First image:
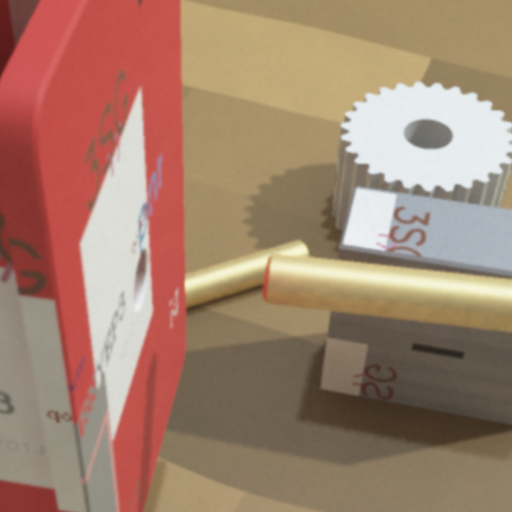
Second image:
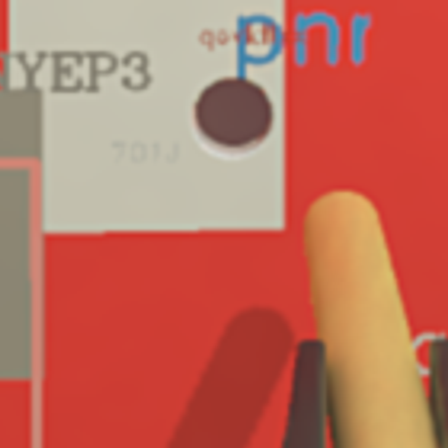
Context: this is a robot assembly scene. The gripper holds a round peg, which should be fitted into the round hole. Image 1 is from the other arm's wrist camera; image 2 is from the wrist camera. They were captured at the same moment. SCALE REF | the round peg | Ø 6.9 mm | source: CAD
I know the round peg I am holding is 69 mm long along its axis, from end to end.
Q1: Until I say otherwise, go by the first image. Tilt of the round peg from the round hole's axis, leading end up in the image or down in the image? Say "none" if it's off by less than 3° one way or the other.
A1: none
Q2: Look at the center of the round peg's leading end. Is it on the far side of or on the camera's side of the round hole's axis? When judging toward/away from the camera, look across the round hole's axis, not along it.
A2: far side
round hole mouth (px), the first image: [141, 279]
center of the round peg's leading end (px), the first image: [265, 277]
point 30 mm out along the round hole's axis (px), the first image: [373, 311]
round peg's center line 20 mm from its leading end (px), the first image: [412, 294]
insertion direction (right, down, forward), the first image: [-0.98, -0.15, 0.16]
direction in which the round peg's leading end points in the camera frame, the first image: [-0.98, -0.13, 0.14]
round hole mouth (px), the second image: [232, 117]
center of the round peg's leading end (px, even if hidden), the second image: [341, 226]
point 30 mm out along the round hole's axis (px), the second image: [223, 196]
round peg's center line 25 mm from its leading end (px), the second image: [358, 313]
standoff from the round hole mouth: 15.0 mm
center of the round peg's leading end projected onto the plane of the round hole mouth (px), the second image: [336, 185]
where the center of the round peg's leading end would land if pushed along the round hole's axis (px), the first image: [159, 263]
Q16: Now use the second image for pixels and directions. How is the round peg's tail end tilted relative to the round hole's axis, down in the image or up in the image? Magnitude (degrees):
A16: 0.1° down
